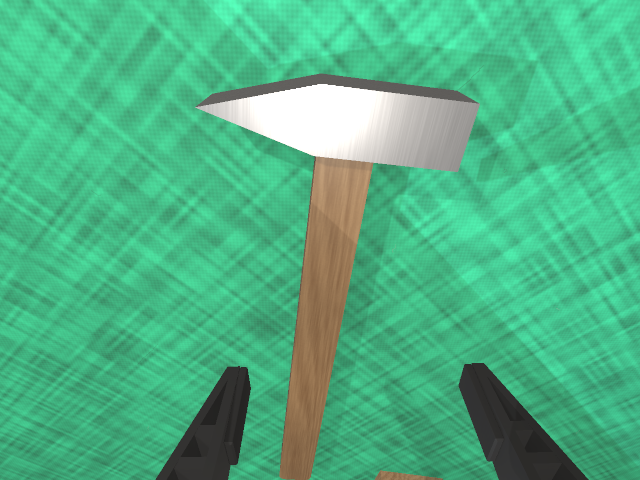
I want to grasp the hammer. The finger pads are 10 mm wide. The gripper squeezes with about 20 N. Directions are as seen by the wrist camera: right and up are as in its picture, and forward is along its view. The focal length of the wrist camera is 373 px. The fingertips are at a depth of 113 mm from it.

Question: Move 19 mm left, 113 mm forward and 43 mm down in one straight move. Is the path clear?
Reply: Yes

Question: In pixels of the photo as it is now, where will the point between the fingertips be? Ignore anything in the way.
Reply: (306, 378)

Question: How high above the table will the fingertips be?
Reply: 9 mm
